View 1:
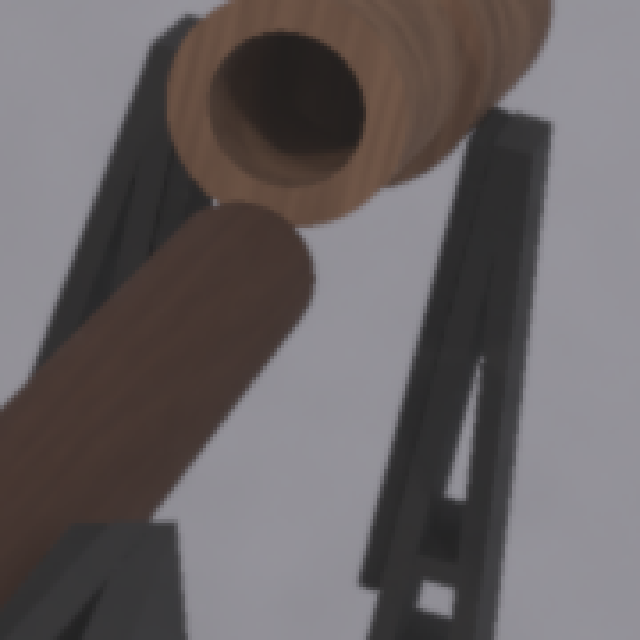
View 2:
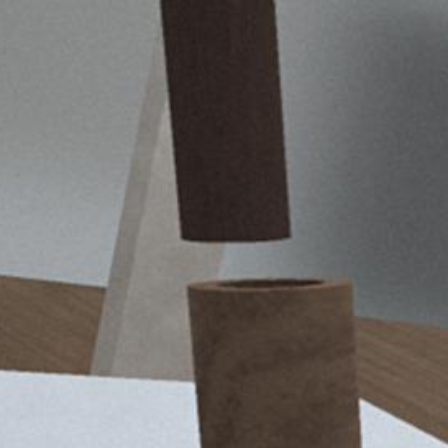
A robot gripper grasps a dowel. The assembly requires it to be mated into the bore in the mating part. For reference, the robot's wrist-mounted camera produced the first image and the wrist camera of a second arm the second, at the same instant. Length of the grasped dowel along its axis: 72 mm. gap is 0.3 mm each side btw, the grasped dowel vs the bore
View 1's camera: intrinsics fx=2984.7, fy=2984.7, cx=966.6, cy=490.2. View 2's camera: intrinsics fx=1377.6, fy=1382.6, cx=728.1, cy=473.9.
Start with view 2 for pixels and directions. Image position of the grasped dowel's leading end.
x=236, y=237
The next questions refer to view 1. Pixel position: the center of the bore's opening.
x=286, y=109
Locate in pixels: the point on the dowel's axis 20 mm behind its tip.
x=152, y=375
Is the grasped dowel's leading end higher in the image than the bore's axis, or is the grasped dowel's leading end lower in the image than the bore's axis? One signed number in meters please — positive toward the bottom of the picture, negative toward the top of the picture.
0.0086
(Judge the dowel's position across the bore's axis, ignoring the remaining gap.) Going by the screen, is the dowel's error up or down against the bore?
The error is down on the screen.
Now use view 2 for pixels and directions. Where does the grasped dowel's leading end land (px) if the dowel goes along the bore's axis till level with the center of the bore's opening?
x=241, y=292
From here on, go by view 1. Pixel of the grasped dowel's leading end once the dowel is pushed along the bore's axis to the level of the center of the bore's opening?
x=258, y=257
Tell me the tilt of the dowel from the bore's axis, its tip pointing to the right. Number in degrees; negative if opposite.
0.0
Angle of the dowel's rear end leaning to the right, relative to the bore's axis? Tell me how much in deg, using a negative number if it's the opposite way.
0.0
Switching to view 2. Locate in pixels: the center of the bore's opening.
x=271, y=283
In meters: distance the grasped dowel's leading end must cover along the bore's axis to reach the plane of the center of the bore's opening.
0.0044 m
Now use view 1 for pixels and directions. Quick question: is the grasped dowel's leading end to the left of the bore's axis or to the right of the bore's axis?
Left
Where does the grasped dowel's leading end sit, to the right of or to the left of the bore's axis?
Left
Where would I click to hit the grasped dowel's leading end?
x=241, y=273
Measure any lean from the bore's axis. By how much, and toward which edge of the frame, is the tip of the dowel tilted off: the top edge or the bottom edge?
2.9° toward the top edge
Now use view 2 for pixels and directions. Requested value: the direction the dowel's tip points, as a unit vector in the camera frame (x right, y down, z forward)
[-0.01, 0.96, 0.26]
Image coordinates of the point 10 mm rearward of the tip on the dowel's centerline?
x=226, y=107
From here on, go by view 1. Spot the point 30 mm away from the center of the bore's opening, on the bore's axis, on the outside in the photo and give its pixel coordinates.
x=152, y=207
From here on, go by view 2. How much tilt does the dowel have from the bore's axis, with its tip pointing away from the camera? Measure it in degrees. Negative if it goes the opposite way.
2.9
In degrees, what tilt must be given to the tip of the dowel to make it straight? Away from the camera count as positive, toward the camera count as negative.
-2.9°
